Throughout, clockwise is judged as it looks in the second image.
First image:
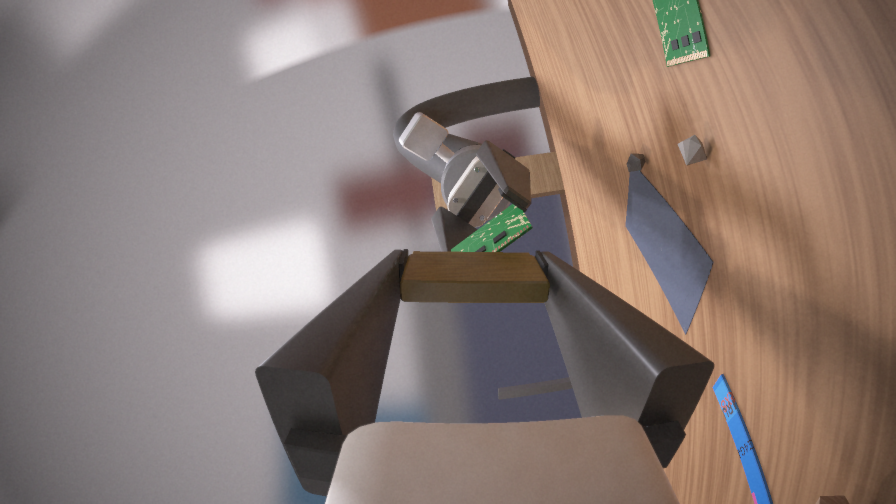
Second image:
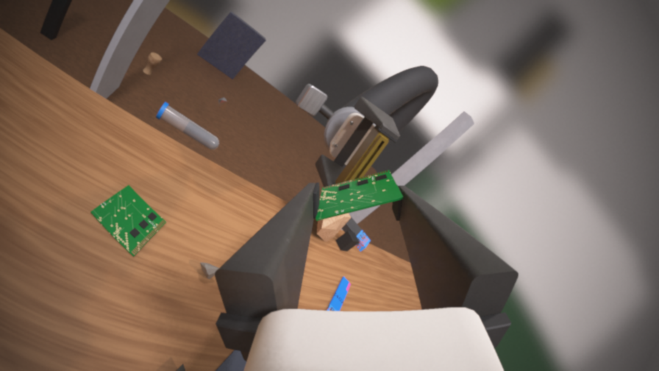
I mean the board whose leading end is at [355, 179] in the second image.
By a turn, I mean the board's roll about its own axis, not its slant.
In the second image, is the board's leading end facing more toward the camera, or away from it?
Away

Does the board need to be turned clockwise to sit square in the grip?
Yes

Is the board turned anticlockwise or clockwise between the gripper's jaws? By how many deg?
17.4° anticlockwise
